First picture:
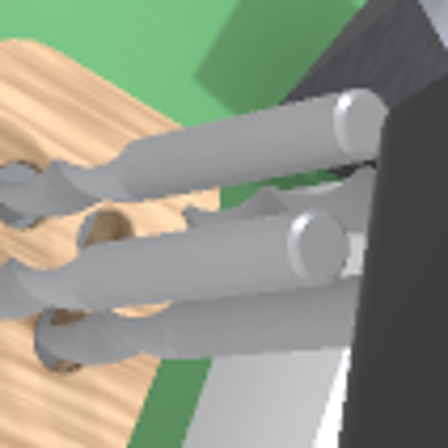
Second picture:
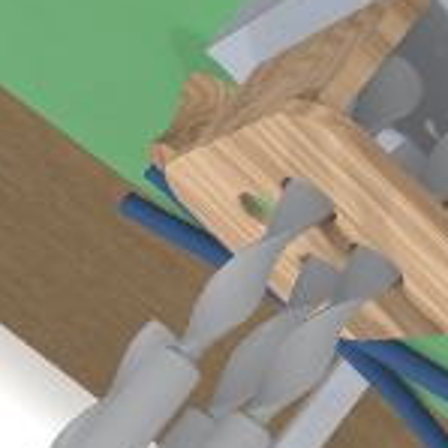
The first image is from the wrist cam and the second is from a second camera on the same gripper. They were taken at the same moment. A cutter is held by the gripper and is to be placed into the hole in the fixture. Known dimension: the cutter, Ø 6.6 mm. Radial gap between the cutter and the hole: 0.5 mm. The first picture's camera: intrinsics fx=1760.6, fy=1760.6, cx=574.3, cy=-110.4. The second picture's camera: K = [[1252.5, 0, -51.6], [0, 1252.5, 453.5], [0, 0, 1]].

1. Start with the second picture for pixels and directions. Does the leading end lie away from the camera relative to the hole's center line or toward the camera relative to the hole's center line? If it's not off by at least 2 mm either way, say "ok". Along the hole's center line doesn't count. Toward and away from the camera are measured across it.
ok
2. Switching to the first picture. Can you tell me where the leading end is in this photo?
(203,227)
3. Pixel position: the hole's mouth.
(107,241)
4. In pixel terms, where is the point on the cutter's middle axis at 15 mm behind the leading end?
(283,214)
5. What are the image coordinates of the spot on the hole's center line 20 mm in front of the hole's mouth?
(202,225)
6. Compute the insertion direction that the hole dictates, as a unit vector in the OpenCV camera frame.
[-0.70, 0.22, 0.67]
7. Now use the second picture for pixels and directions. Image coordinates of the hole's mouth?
(262,214)
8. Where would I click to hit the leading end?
(169,335)
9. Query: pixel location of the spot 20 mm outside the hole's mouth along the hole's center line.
(169,330)
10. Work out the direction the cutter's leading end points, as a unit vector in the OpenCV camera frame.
[0.62, -0.78, 0.09]
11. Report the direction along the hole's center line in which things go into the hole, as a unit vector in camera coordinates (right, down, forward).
[0.63, -0.77, 0.09]
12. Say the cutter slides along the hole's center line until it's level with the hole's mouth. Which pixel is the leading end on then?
(264,215)
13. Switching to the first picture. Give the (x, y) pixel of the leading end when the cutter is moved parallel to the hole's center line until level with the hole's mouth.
(104,243)
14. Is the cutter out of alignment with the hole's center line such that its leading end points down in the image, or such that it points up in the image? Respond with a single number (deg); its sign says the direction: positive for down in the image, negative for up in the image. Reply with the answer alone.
0
